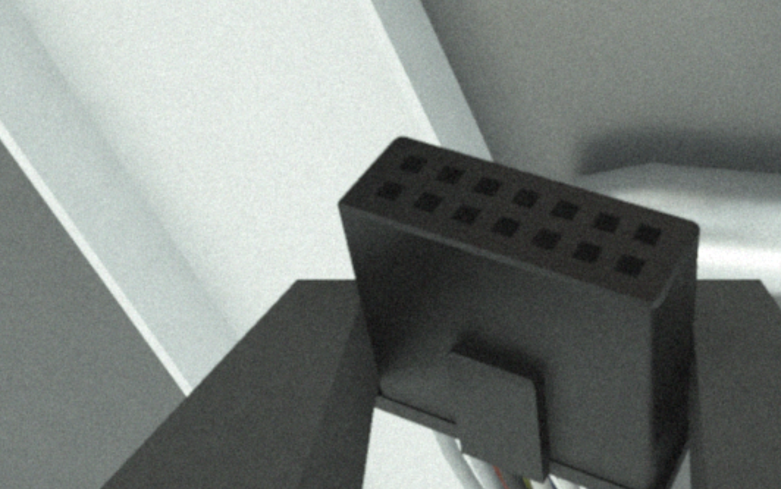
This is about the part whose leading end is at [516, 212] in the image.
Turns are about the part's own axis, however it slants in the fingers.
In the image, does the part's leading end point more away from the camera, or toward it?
Toward
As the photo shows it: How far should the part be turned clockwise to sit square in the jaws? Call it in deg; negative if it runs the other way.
-23.1
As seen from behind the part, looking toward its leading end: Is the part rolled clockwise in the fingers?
No
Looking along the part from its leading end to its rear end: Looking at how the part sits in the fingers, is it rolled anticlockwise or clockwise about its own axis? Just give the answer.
Clockwise
